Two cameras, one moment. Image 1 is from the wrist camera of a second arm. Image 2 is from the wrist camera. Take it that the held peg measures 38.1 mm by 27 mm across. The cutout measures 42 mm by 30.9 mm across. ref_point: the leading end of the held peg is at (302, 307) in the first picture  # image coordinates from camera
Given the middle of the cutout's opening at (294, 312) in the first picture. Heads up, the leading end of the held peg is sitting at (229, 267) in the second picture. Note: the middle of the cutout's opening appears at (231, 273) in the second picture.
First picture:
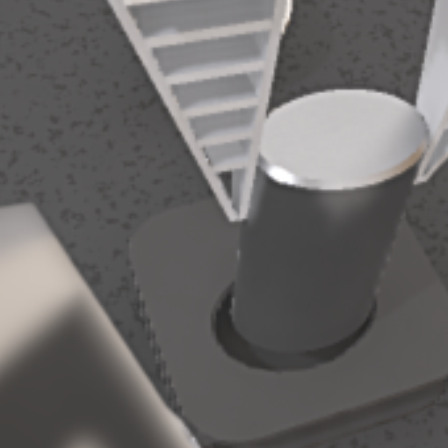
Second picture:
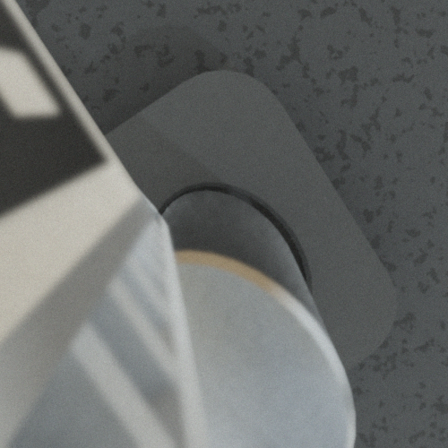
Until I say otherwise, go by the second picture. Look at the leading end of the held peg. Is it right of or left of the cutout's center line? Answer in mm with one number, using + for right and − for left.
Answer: -0.2
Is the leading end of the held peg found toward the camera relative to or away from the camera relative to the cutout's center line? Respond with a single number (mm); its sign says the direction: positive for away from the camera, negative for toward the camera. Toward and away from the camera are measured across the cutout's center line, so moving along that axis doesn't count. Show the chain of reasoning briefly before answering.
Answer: The second picture: leading end at (229, 267), cutout at (231, 273)
The first picture: leading end at (302, 307), cutout at (294, 312)
Let g be the gap along the axis, d the offset away from the second picture's camera, and s the offset to the right in the second picture
s ≈ -0.2 mm
In the second picture it looks -1.2 mm out along the axis: 0.31 g + 0.95 d = -1.2
In the first picture it looks 1.5 mm out along the axis: 0.52 g - 0.18 d - 0.84 s = 1.5
Solving: g = 1.9 mm, d = -1.9 mm
=> -1.9
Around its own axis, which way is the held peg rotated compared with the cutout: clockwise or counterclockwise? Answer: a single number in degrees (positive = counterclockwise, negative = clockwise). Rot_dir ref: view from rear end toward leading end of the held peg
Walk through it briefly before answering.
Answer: Across its leading end, its midline runs from (185, 300) to (273, 234)
Matched to the cutout, that would run from (183, 297) to (276, 237)
So it's rolled about 4° counterclockwise
=> 4
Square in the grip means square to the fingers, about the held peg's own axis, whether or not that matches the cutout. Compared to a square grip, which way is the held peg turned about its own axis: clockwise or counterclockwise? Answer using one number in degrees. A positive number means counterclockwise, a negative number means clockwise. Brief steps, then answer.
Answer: Across its leading end, its midline runs from (185, 300) to (273, 234)
Square in the fingers, that would run from (182, 296) to (277, 239)
So it's rolled about 6° counterclockwise
=> 6
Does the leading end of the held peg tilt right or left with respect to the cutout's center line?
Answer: Right
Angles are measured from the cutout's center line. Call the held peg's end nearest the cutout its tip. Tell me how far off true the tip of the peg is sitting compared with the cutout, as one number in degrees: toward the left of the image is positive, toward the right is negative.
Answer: -5°
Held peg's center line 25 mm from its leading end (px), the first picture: (316, 244)
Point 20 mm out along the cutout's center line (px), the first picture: (300, 269)
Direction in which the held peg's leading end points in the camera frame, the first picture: [-0.07, 0.58, 0.81]
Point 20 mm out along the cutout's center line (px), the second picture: (242, 304)
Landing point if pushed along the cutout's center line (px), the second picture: (228, 265)
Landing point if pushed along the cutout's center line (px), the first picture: (301, 311)
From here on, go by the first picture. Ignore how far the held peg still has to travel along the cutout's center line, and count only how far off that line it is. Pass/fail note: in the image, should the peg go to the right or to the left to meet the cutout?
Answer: To the left
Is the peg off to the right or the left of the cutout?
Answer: It's off to the right.
